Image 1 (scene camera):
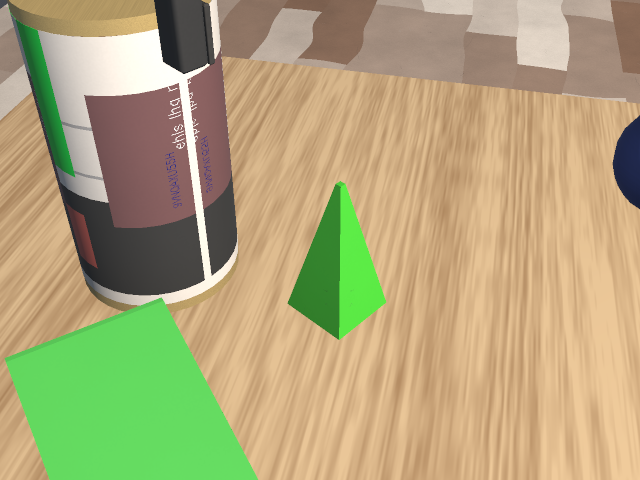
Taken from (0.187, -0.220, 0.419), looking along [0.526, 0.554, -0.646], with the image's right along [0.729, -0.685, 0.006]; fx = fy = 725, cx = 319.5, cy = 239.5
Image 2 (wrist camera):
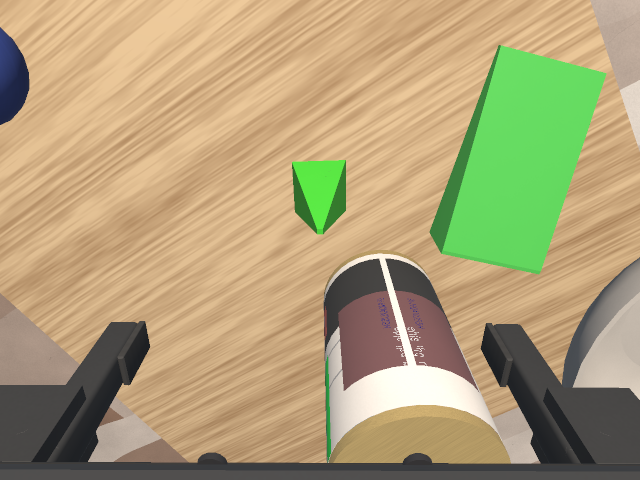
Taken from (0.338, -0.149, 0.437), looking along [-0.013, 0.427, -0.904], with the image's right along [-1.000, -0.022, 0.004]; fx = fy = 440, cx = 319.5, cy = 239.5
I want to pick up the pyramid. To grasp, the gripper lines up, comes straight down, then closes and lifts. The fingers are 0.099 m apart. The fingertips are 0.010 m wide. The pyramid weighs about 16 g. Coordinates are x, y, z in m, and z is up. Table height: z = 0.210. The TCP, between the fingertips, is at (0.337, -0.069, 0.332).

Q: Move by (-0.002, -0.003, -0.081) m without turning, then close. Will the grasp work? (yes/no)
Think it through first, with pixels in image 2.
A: Open fingertips: (214, 219) and (429, 221)
Their height above the table: 0.041 m
Way in: clear.
The fingers overlap it by 0.019 m from their tips.
Width at the pads: 0.010 m
Once gripped, the pads press on it about 10° from head-on.
Weight: about 16 g
Center of mass: (319, 196), 0.002 m horizontally from the middle of where it's gripped
The pads can hold that.
Answer: yes
